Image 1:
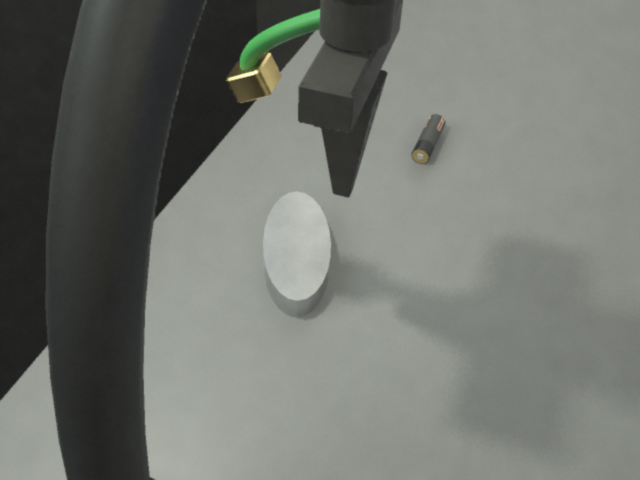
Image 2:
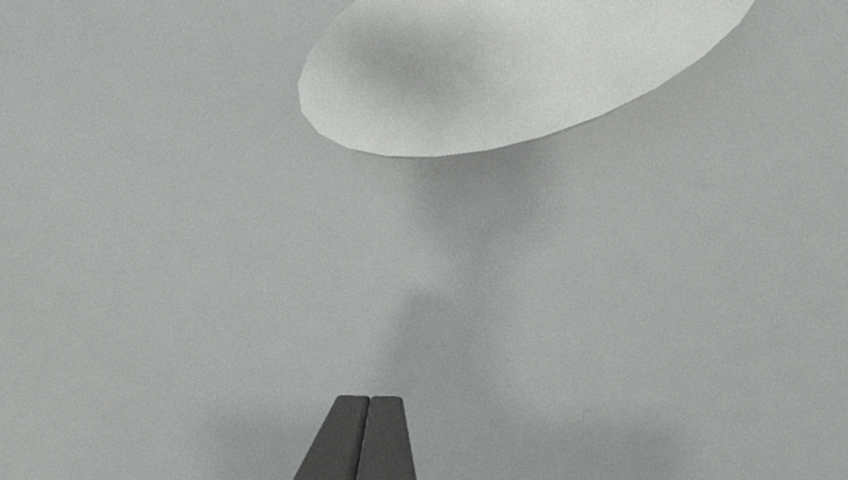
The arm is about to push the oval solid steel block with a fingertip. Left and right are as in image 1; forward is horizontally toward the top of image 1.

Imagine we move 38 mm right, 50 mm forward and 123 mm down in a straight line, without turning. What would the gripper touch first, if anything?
Nothing
